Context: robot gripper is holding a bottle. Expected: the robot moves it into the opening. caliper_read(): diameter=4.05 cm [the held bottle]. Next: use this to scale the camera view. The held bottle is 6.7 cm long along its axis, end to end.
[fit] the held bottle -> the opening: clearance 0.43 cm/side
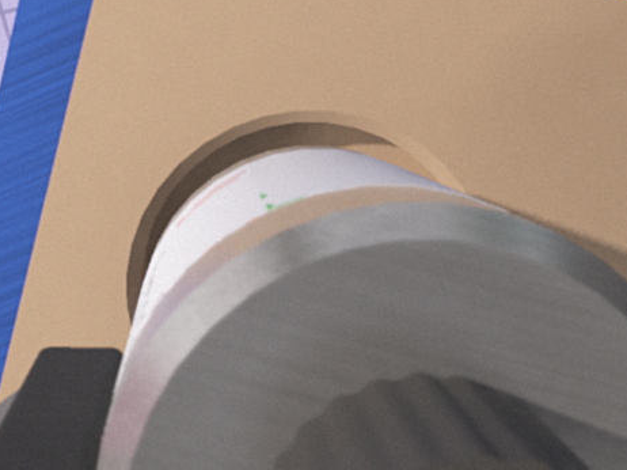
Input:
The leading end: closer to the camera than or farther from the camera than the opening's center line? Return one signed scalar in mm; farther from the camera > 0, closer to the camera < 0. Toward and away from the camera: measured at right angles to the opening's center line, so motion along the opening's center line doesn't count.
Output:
-5.4
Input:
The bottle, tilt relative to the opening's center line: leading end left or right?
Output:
Left
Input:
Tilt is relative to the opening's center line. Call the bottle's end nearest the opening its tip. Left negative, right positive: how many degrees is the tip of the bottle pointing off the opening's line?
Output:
-3°
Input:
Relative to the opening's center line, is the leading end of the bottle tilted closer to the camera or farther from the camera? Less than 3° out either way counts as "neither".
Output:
Farther
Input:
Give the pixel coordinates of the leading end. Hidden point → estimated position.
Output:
(308, 309)
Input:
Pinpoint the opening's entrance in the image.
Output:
(308, 290)
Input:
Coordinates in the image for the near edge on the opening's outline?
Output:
(265, 130)
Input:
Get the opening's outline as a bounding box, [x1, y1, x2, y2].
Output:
[141, 125, 476, 443]
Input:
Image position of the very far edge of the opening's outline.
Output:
(348, 439)
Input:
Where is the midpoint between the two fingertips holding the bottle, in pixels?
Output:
(348, 397)
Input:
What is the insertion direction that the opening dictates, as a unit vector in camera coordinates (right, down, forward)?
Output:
[-0.01, -0.20, 0.98]
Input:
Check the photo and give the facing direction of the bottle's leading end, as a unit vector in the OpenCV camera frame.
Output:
[-0.03, -0.07, 1.00]
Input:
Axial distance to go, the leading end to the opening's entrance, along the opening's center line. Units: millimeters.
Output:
19.9 mm
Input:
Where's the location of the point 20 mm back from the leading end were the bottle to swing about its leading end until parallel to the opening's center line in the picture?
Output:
(328, 385)
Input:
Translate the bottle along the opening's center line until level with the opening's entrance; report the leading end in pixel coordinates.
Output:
(295, 257)
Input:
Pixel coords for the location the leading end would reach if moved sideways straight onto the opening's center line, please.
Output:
(324, 348)
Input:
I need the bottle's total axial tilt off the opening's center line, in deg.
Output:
8
